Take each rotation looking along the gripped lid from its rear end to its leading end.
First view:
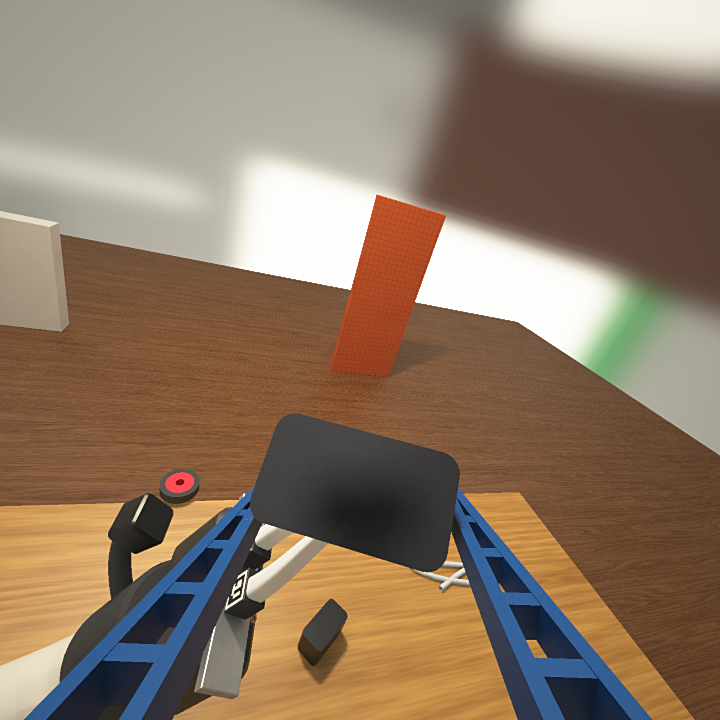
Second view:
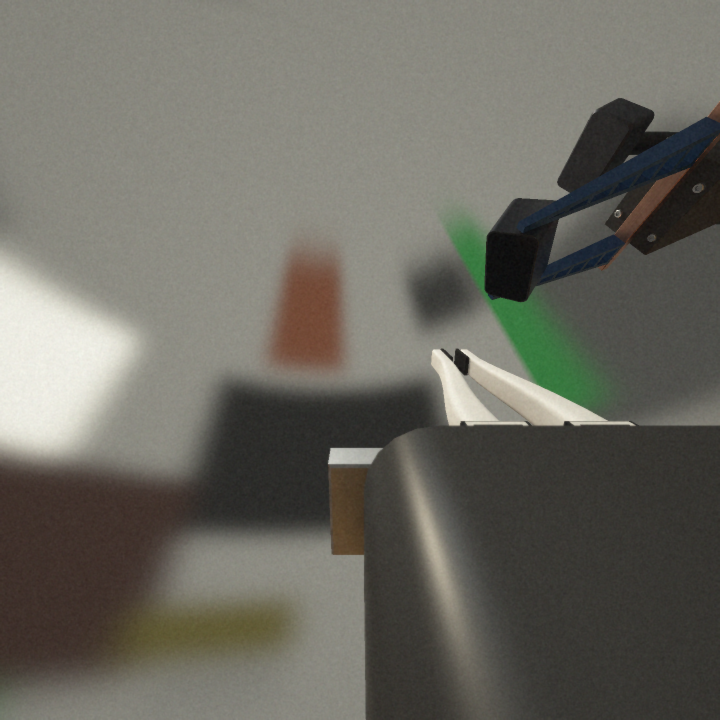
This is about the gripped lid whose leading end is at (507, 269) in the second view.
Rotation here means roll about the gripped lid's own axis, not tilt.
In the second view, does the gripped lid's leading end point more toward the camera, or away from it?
toward
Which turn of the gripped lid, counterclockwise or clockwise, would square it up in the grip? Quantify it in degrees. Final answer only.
14 degrees counterclockwise
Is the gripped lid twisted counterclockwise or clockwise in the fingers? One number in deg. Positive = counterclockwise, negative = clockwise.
-14
